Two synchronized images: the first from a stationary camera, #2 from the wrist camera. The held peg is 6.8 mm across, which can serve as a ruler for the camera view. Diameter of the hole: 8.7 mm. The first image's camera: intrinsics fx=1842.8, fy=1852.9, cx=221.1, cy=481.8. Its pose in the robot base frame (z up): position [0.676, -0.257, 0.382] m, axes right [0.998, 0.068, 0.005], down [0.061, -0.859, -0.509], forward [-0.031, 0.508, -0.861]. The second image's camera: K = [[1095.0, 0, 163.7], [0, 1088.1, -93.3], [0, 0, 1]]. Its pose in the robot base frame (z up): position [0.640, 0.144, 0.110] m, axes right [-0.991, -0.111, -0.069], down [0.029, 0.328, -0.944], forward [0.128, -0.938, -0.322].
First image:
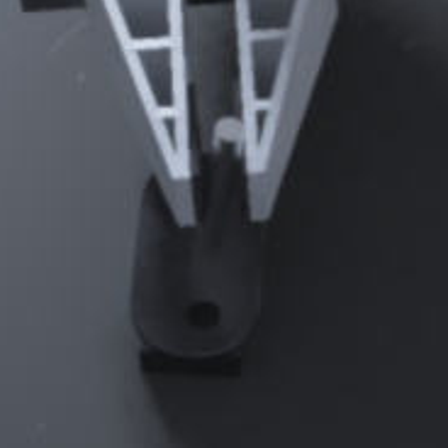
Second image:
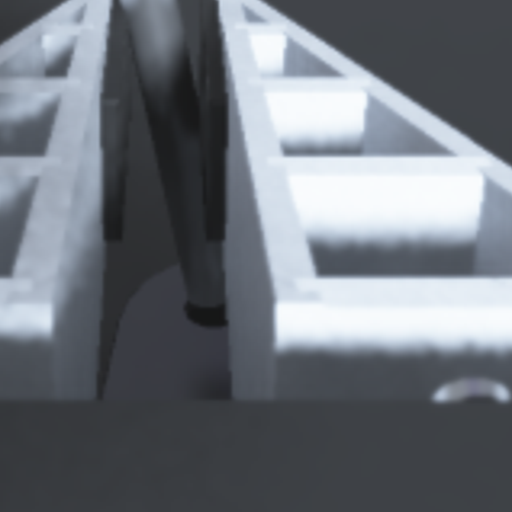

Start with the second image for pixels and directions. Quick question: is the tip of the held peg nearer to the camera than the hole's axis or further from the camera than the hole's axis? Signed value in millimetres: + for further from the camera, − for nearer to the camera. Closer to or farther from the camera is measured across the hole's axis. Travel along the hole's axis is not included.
-7.1

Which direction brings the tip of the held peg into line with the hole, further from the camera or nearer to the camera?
Further

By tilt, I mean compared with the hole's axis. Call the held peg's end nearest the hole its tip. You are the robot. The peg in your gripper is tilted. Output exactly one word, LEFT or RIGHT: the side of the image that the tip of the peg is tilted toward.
RIGHT

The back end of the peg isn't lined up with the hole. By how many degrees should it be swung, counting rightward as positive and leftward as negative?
+6.9°
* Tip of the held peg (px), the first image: (203, 270)
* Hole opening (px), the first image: (203, 314)
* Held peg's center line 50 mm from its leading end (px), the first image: (228, 136)
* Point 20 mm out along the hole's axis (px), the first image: (203, 266)
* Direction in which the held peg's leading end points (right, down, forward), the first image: [-0.12, 0.51, 0.85]
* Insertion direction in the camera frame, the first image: [0.00, 0.51, 0.86]
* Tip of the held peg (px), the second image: (211, 290)
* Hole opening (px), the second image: (214, 307)
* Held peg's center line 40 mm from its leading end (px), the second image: (154, 27)
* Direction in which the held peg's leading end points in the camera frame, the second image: [0.19, 0.93, 0.32]
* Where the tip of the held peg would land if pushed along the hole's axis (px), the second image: (215, 341)
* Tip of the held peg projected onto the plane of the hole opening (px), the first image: (203, 291)

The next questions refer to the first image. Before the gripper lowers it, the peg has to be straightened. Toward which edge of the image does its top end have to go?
Left

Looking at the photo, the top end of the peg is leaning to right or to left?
right
